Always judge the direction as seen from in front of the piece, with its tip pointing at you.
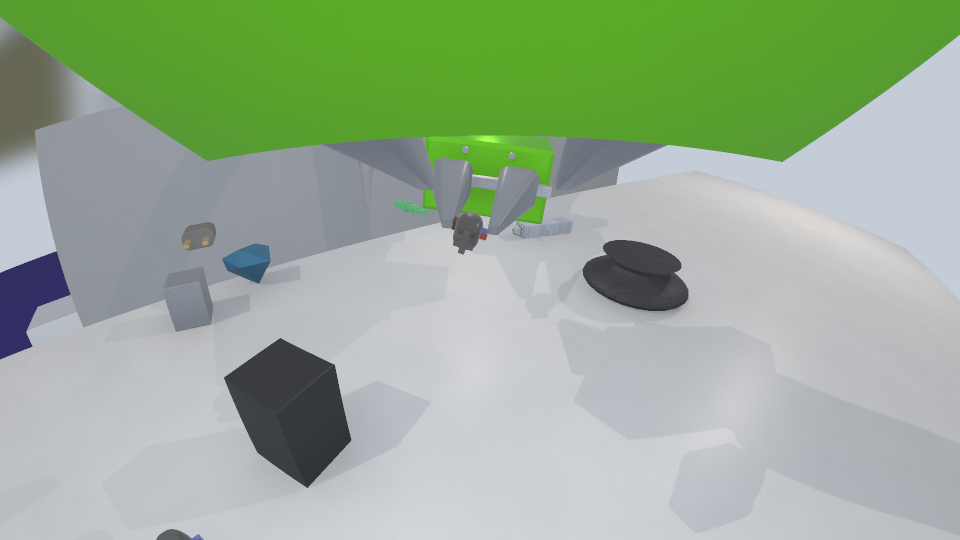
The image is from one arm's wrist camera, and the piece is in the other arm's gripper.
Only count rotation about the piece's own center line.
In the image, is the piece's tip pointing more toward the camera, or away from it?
Toward

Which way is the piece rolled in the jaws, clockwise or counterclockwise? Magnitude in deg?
Clockwise, 10°

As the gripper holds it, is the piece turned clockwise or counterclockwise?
Clockwise
